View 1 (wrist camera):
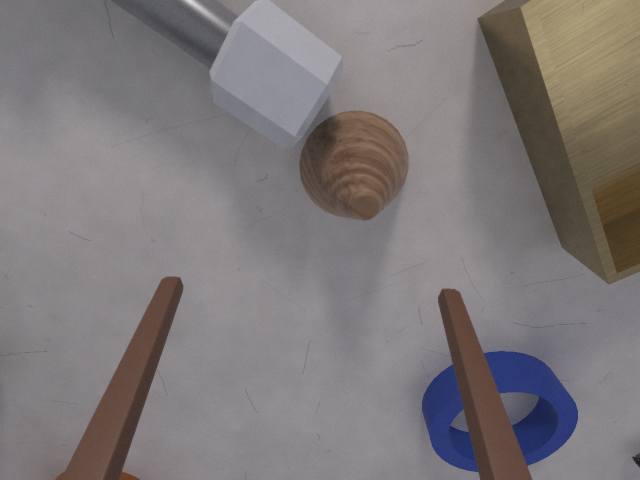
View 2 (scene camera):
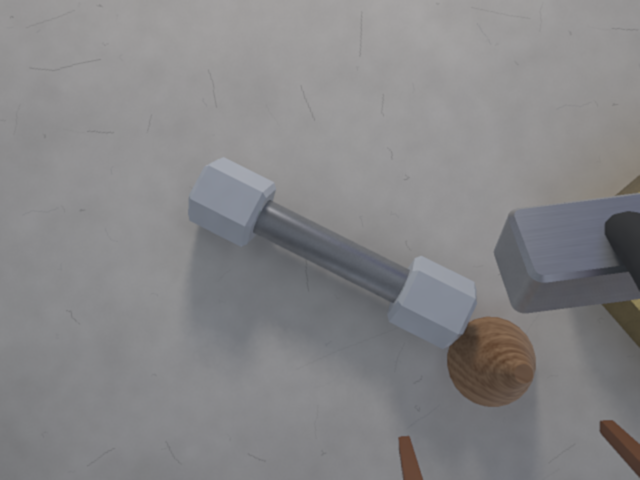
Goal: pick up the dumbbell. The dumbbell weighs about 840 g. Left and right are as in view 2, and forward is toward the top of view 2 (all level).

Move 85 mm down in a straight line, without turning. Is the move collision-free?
No
